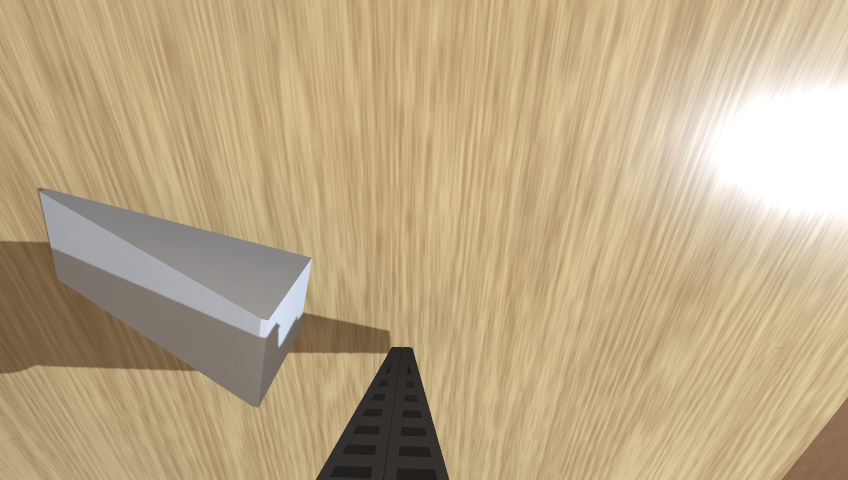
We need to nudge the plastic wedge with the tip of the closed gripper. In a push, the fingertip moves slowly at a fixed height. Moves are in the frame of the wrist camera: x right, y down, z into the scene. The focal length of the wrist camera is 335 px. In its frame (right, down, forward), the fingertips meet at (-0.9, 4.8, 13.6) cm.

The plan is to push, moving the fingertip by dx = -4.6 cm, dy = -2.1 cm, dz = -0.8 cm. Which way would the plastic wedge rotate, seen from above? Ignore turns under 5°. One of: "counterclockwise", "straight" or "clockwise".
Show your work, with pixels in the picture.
The push goes from (402, 358) to (279, 312).
In the picture, it goes mostly left.
The center of mass is at (200, 293). Projected to the push's height, it's at (207, 287).
The push's line passes through the center of mass.
Pushing left, through the center of mass, slides it with almost no turn.
Answer: straight
